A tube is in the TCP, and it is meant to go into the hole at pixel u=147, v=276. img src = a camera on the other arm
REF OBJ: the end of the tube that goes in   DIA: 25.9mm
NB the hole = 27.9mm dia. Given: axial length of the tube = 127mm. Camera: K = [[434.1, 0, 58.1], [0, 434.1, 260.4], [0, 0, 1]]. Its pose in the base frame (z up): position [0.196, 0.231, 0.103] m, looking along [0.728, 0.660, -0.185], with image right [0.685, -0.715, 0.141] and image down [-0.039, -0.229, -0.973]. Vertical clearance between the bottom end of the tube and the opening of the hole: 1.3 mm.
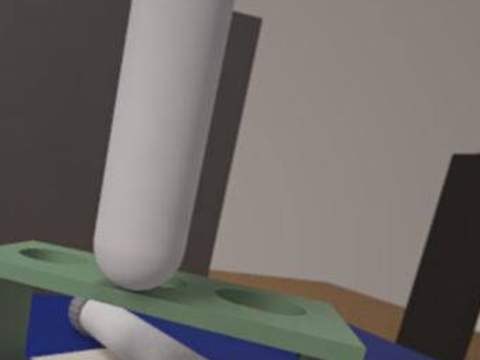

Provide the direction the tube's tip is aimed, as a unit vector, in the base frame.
[0.00, 0.00, -1.00]
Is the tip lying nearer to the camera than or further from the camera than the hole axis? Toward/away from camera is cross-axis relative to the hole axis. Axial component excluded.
nearer
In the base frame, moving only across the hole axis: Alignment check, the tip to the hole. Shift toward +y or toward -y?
+y
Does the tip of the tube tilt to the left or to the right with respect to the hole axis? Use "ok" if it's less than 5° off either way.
ok
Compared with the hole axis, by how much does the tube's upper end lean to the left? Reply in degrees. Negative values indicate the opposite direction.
0
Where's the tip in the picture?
[131, 287]
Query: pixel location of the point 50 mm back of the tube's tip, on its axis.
[162, 112]
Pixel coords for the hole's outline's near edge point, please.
[146, 284]
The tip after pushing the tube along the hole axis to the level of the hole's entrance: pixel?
[130, 291]
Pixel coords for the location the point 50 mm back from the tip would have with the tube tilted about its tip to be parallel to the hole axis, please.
[162, 112]
